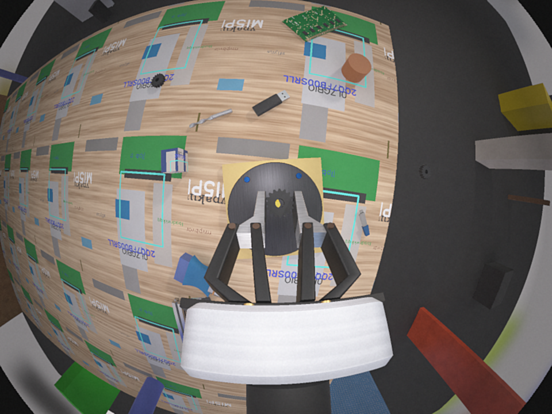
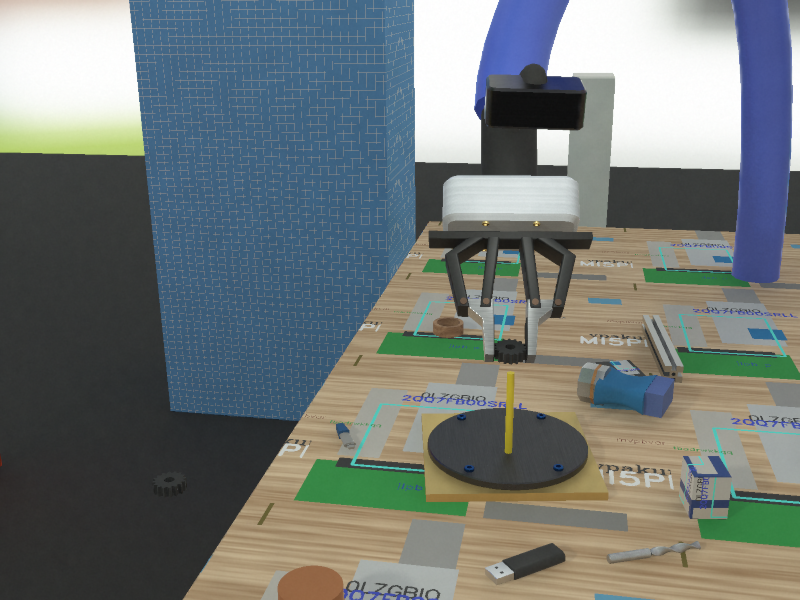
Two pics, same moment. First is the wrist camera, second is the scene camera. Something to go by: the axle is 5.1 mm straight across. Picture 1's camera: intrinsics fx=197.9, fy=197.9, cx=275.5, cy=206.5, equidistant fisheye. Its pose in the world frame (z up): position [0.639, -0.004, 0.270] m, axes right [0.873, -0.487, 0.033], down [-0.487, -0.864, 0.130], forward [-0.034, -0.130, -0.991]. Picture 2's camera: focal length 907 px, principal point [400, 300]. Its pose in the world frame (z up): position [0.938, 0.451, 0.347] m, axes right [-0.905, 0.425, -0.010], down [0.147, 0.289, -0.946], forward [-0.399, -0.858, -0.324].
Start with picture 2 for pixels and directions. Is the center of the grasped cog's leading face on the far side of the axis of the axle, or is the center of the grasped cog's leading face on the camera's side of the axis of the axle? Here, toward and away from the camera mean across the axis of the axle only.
Camera's side

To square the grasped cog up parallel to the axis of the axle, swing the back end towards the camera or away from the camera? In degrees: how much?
Away, 8°

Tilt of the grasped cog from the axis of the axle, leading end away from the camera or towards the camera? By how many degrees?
Away, 8°

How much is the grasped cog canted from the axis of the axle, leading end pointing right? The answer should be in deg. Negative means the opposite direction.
-1
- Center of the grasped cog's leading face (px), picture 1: [279, 203]
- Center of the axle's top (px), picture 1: [277, 204]
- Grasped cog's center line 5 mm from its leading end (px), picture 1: [279, 203]
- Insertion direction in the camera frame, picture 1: [-0.03, -0.13, 0.99]
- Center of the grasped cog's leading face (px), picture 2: [509, 356]
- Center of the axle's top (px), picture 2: [510, 372]
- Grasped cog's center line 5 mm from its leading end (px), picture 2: [510, 349]
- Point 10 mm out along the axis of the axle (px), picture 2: [511, 358]
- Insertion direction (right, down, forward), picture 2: [0.01, 0.95, 0.32]
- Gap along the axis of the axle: 13.0 mm
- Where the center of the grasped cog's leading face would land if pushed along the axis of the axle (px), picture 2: [509, 374]
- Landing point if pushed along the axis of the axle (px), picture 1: [278, 201]

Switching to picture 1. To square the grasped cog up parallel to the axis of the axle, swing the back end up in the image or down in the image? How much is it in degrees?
Down, 8°

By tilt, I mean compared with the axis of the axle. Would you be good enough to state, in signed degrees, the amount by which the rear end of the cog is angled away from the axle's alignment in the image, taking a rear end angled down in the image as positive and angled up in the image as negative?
-8°
